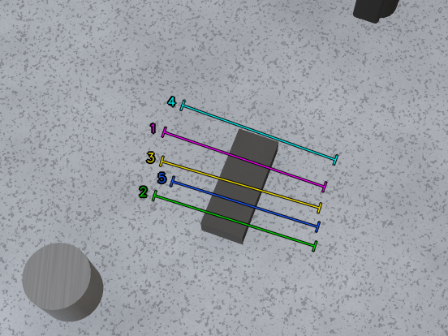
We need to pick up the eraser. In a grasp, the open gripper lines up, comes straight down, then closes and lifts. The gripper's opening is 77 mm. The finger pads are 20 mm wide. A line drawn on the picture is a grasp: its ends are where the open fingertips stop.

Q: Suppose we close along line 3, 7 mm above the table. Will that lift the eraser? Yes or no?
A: Yes
